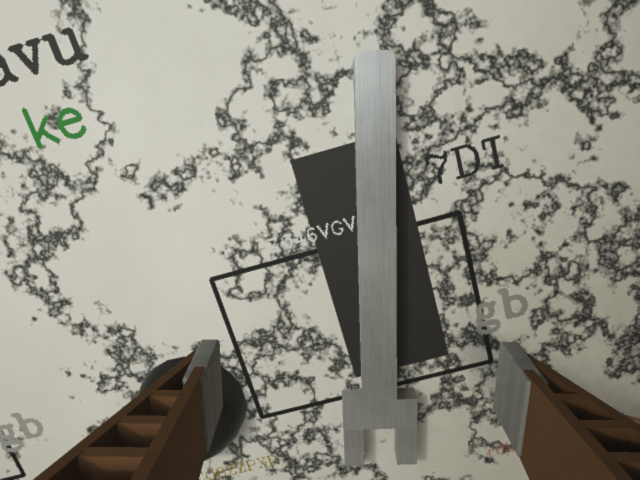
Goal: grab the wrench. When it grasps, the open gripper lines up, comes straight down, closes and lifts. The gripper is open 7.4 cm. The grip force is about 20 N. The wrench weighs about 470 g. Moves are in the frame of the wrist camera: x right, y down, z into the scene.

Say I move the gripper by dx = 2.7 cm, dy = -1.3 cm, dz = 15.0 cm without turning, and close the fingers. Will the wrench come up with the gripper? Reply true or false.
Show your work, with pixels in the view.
Open fingertips: [320, 281] and [454, 283]
Their height above the table: 0.3 cm
Way in: clear.
The fingers overlap it by 0.8 cm from their tips.
Width at the pads: 1.9 cm
Once gripped, the pads press on it head-on.
Weight: about 470 g
Center of mass: [377, 297], 0.8 cm horizontally from the middle of where it's gripped
The pads can hold that.
Answer: true

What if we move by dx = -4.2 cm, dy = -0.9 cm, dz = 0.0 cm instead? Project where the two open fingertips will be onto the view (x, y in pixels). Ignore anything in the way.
[66, 339] and [340, 341]

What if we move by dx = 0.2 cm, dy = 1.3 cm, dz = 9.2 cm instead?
[264, 350] and [430, 351]

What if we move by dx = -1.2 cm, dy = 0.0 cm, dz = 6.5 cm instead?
[222, 331] and [410, 333]
